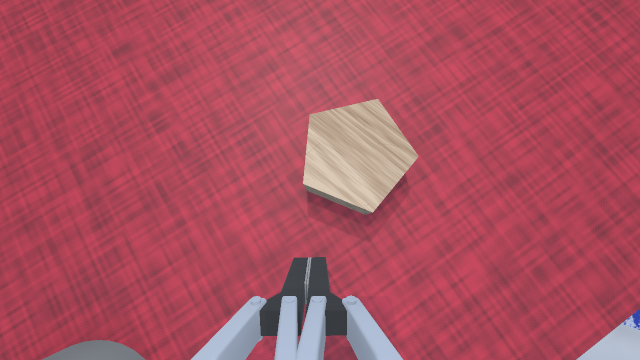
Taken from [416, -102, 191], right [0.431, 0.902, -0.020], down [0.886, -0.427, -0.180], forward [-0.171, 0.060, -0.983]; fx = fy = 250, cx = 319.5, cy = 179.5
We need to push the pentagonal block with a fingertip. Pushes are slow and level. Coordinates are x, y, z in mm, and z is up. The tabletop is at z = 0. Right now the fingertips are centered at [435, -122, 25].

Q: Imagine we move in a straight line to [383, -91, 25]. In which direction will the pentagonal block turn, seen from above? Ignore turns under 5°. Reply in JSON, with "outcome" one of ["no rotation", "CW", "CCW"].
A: {"outcome": "CW"}

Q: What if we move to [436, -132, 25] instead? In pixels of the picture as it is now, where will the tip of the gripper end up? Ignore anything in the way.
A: [296, 275]
